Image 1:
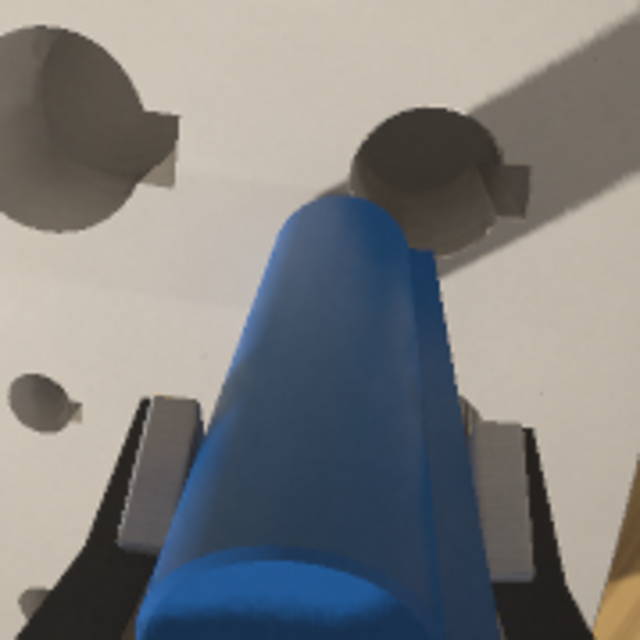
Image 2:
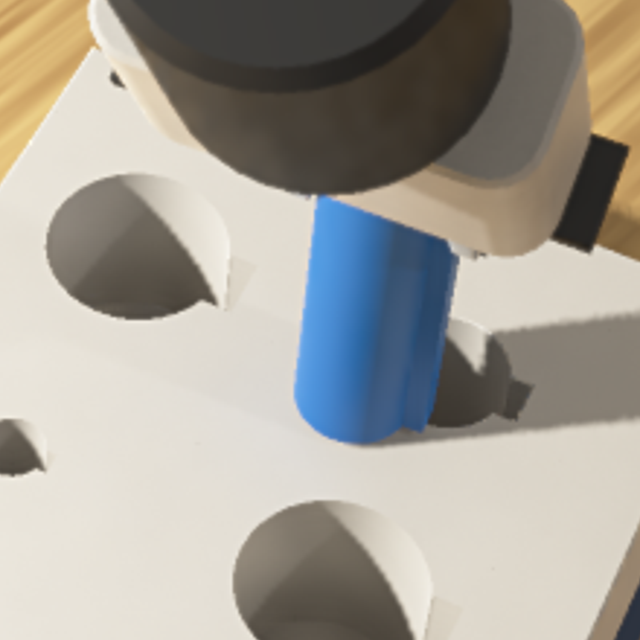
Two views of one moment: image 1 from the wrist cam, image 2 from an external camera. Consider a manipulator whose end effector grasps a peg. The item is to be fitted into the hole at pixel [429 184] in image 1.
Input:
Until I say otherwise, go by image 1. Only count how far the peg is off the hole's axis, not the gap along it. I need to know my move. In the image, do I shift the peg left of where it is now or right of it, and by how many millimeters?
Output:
Right of it, 17 mm

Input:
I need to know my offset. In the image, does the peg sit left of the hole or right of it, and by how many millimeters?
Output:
Left of it, 17 mm

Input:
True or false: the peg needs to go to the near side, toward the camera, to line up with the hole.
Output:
True

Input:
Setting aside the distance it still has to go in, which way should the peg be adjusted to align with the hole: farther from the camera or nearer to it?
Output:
Nearer

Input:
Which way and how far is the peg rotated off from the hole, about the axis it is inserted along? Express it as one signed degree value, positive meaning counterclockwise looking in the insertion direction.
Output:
+2.4°
